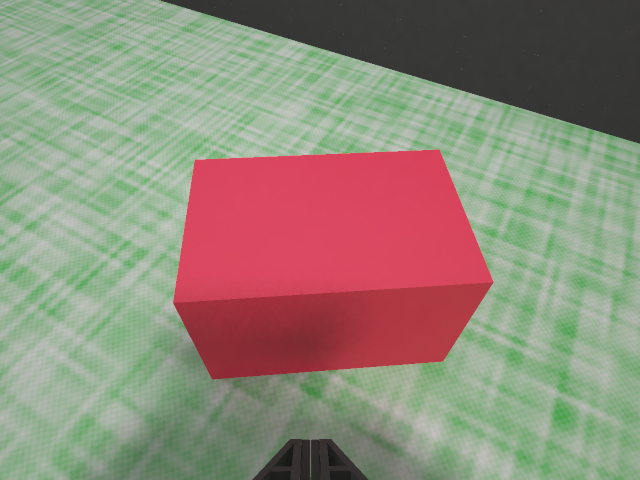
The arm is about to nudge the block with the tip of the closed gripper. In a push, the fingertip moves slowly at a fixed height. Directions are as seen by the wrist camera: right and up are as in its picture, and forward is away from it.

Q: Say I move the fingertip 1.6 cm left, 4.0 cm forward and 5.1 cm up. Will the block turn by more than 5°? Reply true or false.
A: true

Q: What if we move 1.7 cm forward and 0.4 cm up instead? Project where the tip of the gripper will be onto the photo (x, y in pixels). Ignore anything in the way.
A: (311, 408)
